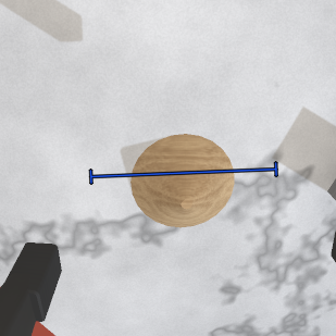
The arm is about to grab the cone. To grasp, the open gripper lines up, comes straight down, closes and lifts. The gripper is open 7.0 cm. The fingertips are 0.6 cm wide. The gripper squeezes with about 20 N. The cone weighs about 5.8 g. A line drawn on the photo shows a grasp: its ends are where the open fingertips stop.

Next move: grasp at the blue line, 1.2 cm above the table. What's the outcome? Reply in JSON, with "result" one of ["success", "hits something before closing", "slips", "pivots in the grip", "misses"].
{"result": "slips"}
